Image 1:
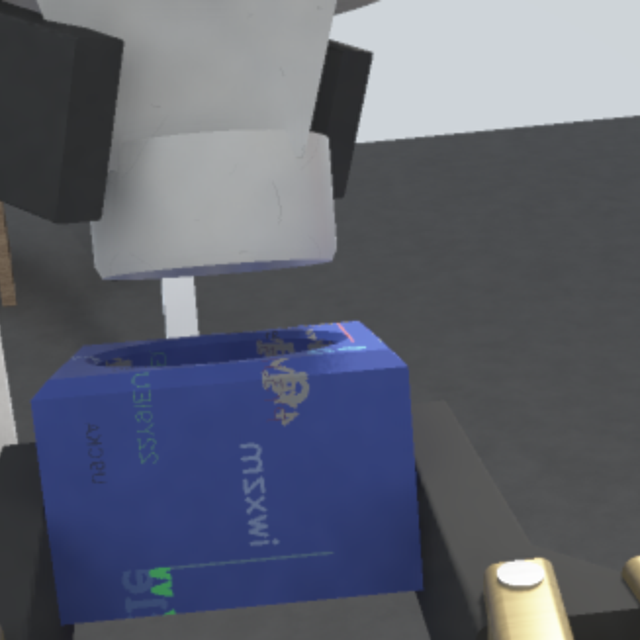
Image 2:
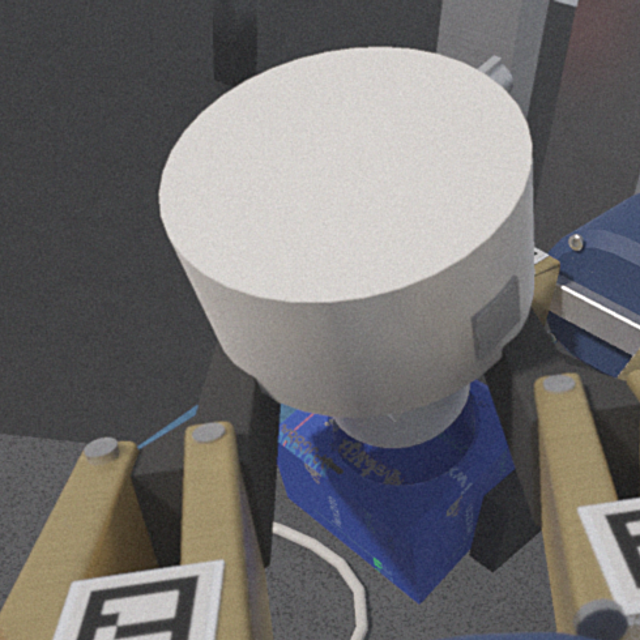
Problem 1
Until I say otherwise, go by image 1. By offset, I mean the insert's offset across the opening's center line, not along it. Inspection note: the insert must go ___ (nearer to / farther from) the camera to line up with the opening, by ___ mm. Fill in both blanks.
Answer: Farther from, 0.7 mm
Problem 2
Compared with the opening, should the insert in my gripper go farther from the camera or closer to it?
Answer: It should go farther from the camera.
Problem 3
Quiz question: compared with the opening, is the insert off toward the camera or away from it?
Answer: Toward it
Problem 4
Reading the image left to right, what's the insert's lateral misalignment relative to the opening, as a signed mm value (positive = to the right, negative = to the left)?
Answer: +1.0 mm
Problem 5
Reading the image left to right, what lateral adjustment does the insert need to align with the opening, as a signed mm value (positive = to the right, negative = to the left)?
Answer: -1.0 mm
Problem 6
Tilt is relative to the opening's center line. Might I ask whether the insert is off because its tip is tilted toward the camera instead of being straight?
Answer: Yes
